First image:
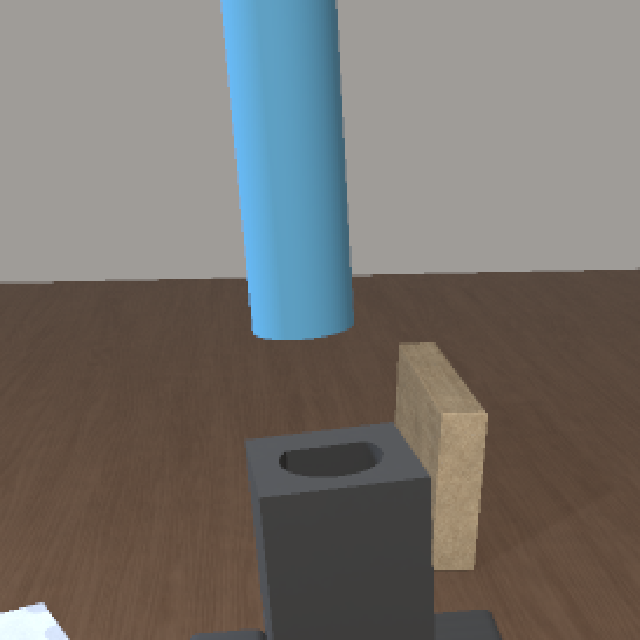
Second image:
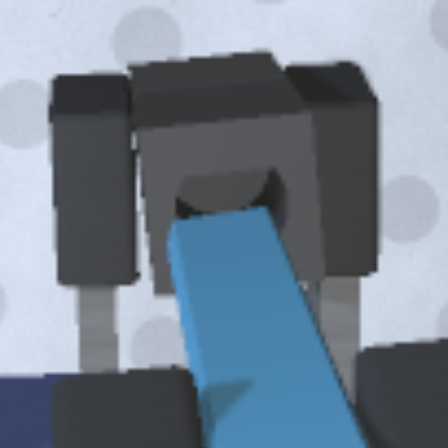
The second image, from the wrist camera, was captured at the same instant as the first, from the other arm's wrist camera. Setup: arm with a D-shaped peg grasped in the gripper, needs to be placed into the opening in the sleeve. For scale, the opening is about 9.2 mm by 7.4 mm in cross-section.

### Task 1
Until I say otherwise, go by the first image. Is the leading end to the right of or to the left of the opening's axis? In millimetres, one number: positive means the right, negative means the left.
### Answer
-1.6

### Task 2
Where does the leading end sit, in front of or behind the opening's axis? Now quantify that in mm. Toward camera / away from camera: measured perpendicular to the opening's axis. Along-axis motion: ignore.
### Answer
in front, 0.2 mm

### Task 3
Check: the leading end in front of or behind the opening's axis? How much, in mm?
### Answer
in front, 0.2 mm
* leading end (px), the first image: (303,326)
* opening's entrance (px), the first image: (331,457)
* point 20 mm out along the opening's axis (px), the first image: (315,223)
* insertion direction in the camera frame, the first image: [0.10, 0.91, 0.40]
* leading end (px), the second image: (223,244)
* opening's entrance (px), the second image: (232,205)
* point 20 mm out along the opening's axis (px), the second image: (254,270)
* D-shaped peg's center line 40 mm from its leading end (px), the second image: (278,430)
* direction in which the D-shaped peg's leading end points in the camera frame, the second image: [0.01, -0.18, 0.98]
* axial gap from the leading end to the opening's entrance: 11.8 mm
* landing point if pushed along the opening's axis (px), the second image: (212,208)
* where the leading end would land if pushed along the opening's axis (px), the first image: (313,459)

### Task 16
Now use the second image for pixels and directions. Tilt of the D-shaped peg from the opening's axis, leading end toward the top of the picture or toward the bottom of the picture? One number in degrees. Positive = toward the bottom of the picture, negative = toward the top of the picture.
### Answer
0

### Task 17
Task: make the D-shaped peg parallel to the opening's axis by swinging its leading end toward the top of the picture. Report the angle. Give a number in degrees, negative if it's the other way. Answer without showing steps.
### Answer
0
